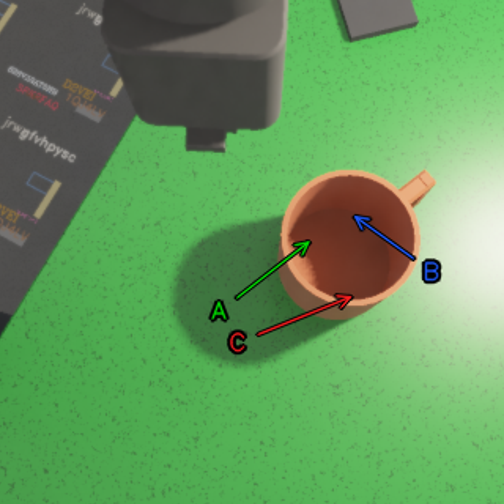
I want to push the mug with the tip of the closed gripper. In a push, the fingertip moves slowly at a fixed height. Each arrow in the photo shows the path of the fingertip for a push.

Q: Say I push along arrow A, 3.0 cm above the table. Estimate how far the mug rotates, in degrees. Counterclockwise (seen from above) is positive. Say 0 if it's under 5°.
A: -19
